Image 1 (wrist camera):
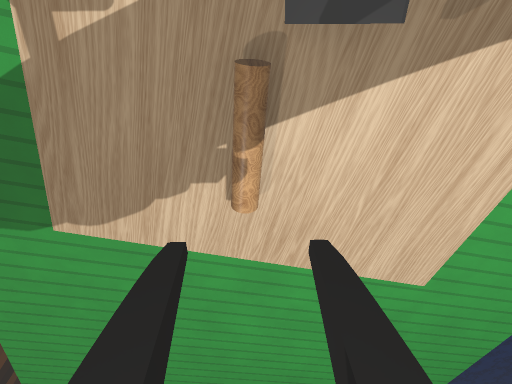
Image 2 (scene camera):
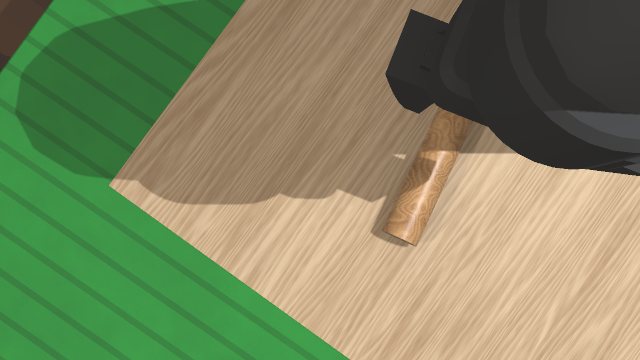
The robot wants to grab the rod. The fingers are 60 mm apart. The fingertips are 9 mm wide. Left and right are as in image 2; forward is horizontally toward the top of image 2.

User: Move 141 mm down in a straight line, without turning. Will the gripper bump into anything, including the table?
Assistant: Yes
